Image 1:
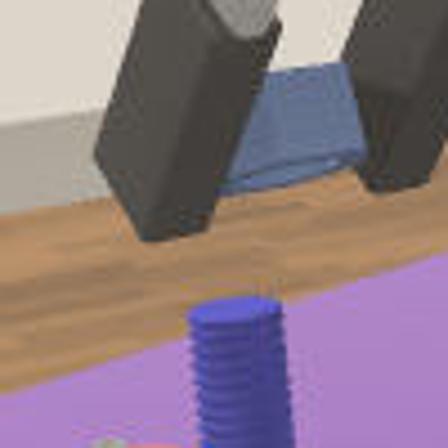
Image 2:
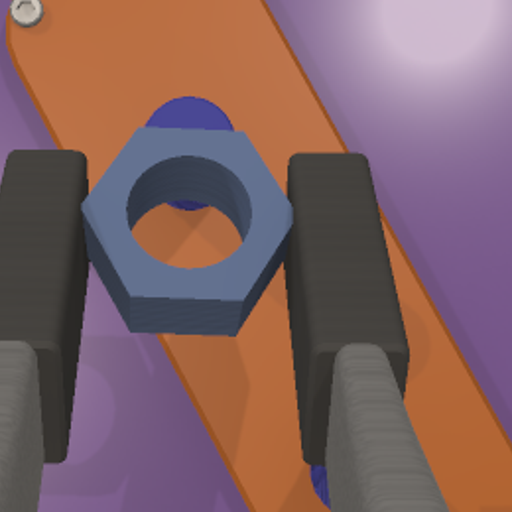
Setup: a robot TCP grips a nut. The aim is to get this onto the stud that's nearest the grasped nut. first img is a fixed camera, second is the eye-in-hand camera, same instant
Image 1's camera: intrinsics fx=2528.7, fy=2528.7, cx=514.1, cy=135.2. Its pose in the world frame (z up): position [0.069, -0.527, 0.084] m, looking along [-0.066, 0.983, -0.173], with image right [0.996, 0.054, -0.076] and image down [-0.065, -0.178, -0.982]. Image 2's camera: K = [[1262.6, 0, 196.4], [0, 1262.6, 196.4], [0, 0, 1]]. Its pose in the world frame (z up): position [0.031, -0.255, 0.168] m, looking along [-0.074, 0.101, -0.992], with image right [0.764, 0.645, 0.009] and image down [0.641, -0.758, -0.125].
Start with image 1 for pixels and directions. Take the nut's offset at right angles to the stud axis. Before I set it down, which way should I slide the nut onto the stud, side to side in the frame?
Left
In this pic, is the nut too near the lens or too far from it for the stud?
Too near
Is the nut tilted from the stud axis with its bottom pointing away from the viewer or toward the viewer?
Toward
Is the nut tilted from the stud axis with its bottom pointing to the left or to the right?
Right
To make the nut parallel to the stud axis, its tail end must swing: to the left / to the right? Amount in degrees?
Right, 7.8°
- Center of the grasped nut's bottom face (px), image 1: [285, 175]
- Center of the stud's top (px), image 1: [234, 307]
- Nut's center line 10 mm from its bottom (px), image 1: [264, 90]
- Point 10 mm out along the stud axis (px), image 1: [226, 226]
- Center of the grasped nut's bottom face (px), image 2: [185, 252]
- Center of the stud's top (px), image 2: [189, 141]
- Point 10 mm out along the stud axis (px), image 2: [189, 126]
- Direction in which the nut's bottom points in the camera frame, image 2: [-0.05, 0.45, 0.89]
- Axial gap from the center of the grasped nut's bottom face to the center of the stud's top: 18.0 mm
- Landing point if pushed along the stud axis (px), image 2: [185, 264]
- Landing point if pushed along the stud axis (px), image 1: [299, 328]
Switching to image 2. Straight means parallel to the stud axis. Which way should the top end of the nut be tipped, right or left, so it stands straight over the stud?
It should be tipped left.
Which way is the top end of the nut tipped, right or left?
It's tipped right.
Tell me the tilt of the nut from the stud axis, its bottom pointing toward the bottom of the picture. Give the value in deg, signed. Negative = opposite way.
19.9
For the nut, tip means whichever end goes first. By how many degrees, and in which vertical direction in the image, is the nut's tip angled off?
19.9° down
